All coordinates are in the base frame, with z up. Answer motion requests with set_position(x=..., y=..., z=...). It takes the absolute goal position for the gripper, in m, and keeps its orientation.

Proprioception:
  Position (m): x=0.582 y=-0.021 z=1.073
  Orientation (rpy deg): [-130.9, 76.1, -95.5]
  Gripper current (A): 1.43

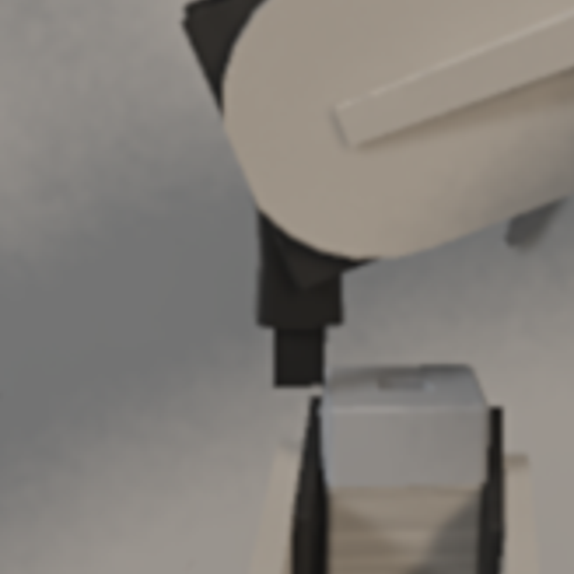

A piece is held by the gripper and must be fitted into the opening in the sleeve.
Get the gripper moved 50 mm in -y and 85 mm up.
set_position(x=0.582, y=-0.071, z=1.158)
